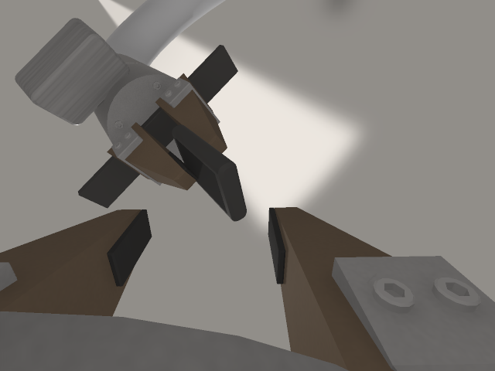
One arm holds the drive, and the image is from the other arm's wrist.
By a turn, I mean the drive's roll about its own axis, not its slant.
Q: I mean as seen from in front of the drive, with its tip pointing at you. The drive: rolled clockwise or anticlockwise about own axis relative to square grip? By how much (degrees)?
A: Clockwise, 23.7°

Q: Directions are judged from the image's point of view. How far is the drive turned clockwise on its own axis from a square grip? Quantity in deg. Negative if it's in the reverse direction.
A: 23.7

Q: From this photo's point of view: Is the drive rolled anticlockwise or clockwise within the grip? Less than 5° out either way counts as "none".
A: Clockwise
